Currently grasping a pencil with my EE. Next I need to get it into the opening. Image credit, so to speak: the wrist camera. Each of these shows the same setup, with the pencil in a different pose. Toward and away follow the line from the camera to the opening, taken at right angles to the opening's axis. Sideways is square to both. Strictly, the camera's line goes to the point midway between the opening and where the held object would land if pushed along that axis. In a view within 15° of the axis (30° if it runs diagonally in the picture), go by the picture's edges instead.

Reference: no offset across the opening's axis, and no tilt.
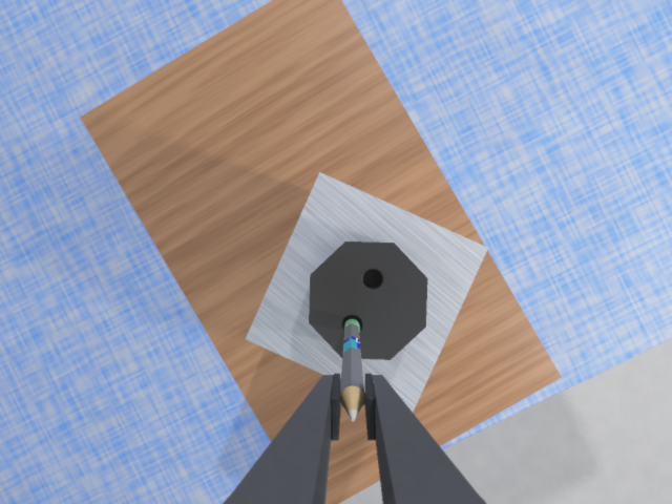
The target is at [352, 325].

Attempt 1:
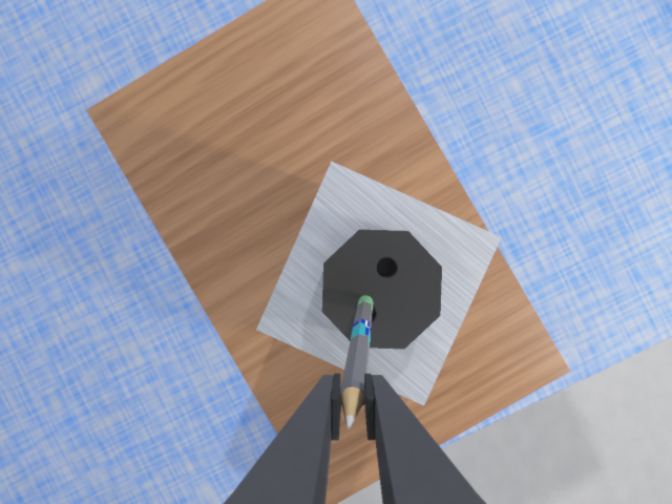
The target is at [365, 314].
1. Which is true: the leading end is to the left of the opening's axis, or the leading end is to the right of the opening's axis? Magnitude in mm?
left, 0.1 mm

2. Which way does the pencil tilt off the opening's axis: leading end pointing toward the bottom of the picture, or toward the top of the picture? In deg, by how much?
up, 7°

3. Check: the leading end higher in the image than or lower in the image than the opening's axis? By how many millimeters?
higher, 6.3 mm
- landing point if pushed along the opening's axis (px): [365, 301]

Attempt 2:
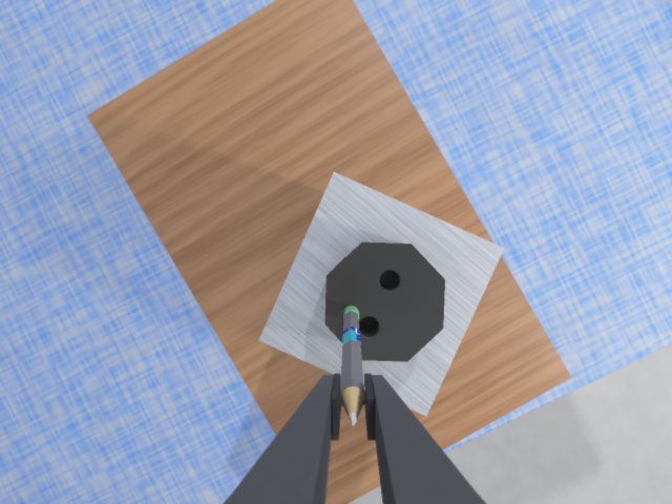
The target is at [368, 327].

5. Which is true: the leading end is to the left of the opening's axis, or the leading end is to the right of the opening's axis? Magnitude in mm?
left, 8.7 mm

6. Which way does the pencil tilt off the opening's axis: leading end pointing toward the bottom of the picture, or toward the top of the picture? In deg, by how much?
up, 4°

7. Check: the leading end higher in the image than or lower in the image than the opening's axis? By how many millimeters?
higher, 7.3 mm
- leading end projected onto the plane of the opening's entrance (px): [351, 312]

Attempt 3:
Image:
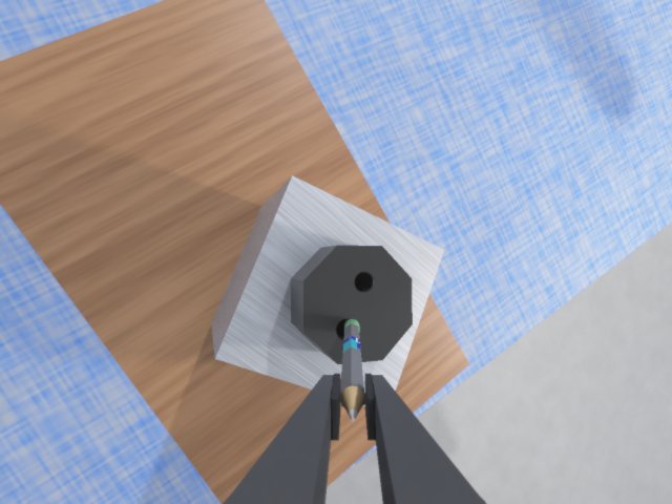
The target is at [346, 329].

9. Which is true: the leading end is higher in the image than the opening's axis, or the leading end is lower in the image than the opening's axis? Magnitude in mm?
higher, 2.9 mm

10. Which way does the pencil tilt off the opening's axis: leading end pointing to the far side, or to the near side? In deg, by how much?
far side, 18°

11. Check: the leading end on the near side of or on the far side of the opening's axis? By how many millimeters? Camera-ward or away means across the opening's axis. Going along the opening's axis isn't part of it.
far side, 1.6 mm
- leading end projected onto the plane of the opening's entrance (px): [351, 325]

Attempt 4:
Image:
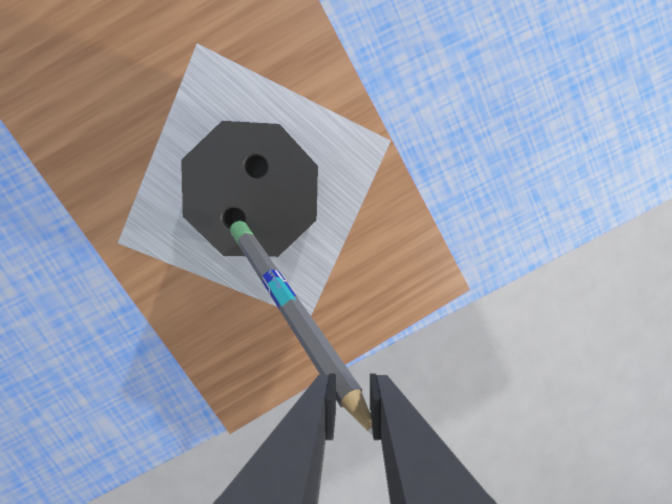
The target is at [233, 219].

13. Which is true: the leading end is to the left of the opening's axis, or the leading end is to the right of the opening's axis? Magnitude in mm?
right, 3.0 mm

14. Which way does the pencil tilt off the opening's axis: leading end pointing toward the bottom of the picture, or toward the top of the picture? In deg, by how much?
up, 24°

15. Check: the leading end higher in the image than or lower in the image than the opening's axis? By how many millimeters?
lower, 3.1 mm
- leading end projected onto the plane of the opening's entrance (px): [240, 225]

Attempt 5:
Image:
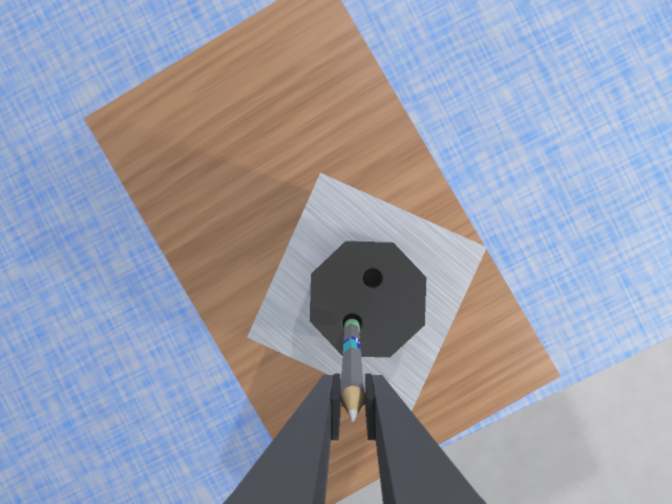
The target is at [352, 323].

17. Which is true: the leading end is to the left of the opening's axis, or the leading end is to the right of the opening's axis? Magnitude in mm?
0.0 mm

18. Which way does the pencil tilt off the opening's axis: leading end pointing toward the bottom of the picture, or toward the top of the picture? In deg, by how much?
0°

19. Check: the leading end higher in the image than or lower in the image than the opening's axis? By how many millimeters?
lower, 0.3 mm
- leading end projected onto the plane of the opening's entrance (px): [352, 324]

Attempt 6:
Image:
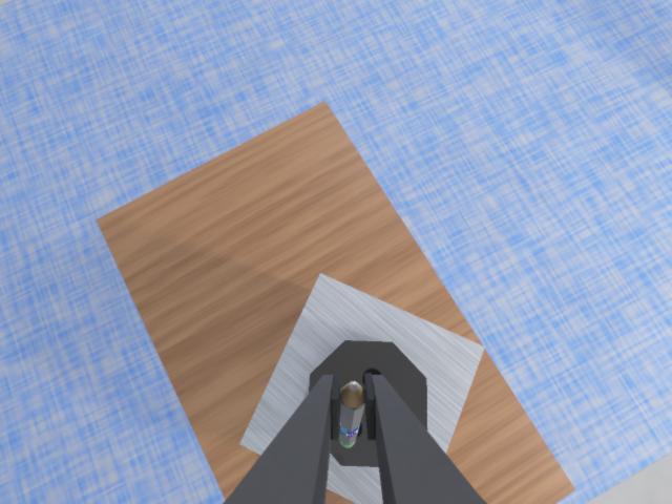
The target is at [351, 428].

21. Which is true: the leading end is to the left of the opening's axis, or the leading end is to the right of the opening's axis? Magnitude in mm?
left, 2.0 mm

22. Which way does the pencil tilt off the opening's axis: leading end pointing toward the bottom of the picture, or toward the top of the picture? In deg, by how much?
down, 19°

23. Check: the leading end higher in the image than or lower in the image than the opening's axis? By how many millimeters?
lower, 2.5 mm
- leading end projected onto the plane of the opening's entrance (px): [347, 434]

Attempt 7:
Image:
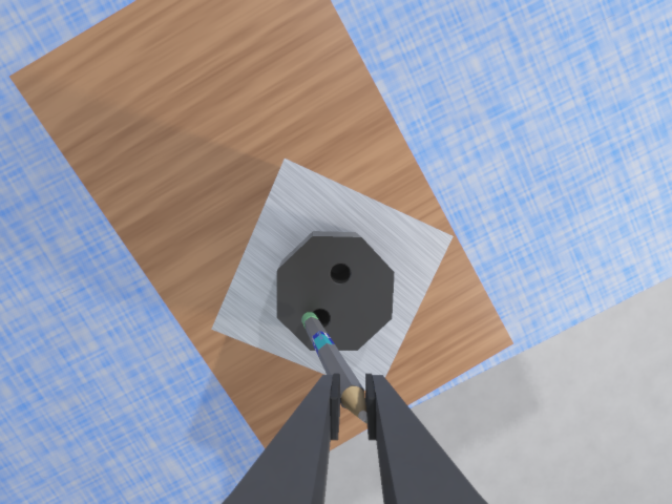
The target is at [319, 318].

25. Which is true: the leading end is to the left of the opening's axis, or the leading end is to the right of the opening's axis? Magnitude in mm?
left, 5.5 mm

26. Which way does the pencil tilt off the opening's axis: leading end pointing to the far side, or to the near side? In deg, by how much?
far side, 5°

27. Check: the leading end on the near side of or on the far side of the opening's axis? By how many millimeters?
near side, 1.7 mm
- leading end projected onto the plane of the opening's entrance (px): [309, 315]
